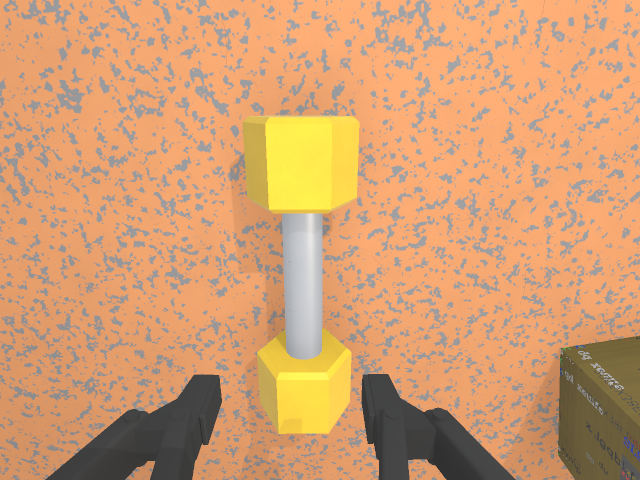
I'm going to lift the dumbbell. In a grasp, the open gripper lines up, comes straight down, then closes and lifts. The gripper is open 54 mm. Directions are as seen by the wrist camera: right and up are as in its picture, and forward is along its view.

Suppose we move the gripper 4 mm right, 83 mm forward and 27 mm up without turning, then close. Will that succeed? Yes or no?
No
